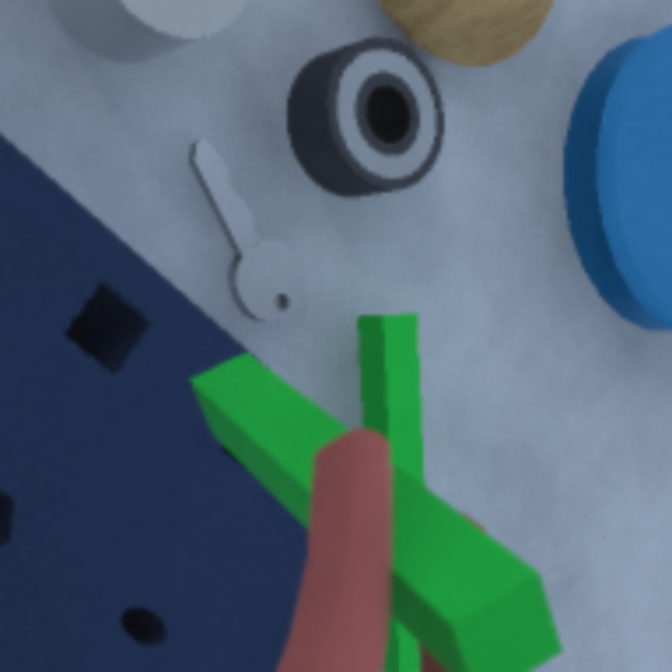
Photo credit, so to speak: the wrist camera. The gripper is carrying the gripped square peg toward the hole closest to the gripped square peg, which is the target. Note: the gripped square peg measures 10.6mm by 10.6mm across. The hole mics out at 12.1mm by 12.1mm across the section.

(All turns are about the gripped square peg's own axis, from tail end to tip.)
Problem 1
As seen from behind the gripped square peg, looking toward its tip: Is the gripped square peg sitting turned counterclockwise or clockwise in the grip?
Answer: Clockwise
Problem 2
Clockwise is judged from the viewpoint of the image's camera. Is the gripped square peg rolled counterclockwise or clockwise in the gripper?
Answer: Clockwise
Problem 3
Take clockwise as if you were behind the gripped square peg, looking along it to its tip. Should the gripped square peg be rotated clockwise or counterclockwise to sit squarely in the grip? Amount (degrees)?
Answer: Counterclockwise, 25 degrees
